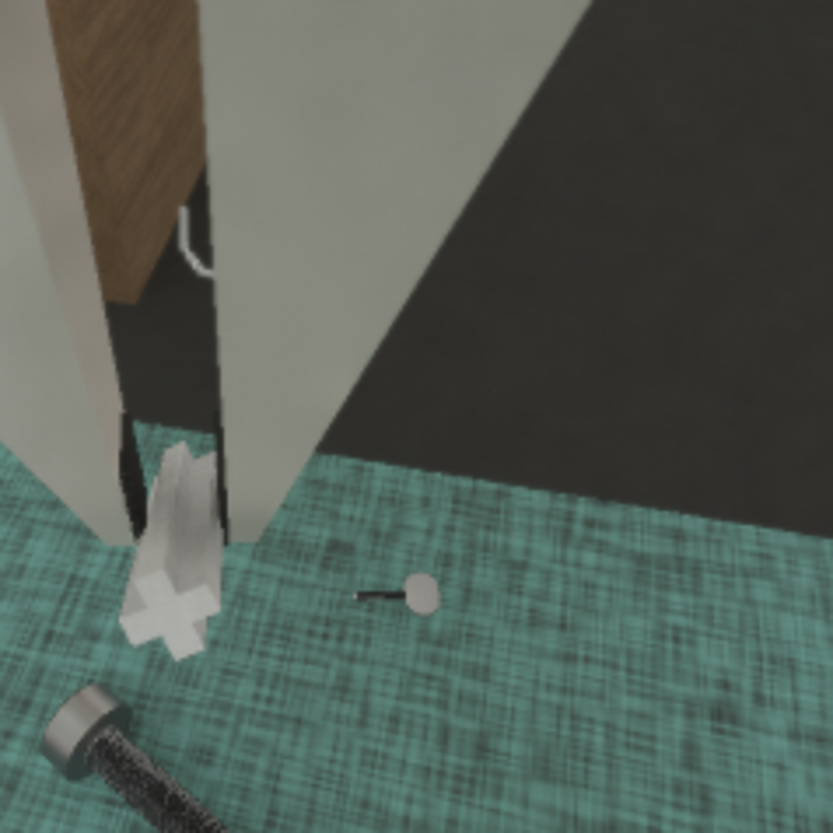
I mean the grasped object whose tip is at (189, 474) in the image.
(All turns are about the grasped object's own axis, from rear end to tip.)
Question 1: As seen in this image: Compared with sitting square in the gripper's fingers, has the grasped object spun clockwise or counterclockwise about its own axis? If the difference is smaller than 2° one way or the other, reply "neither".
Counterclockwise
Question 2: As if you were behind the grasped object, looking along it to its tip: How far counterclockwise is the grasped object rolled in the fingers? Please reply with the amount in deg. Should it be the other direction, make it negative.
22
